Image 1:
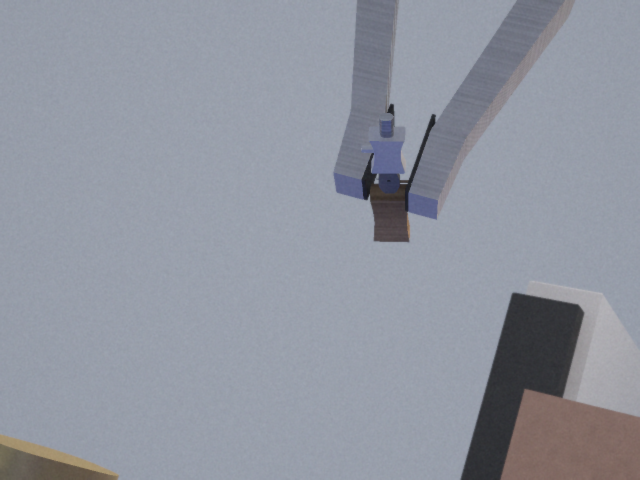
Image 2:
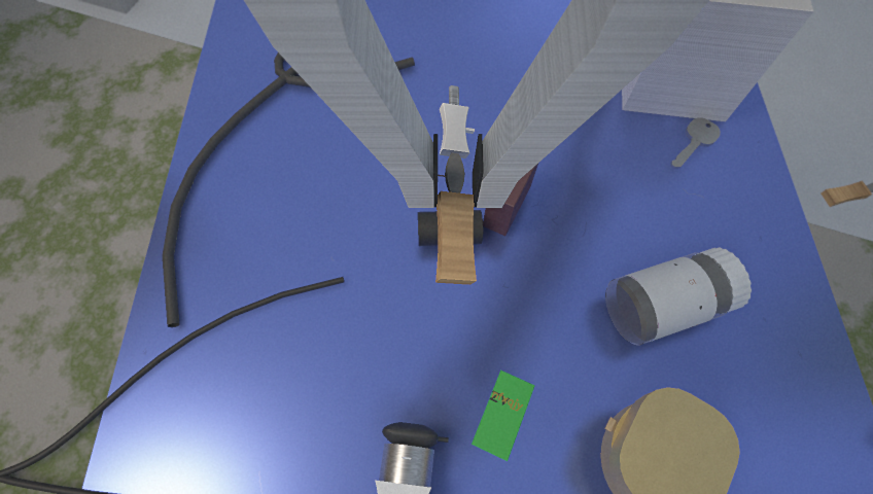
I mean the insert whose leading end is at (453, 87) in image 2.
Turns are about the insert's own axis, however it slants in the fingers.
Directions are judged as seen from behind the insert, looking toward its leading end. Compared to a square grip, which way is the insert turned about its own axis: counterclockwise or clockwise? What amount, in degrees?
clockwise, 16°
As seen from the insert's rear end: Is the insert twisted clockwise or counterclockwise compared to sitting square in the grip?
clockwise
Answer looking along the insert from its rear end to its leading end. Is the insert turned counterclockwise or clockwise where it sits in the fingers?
clockwise
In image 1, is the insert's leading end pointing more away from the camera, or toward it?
toward
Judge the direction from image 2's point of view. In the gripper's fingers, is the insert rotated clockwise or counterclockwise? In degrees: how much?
clockwise, 16°
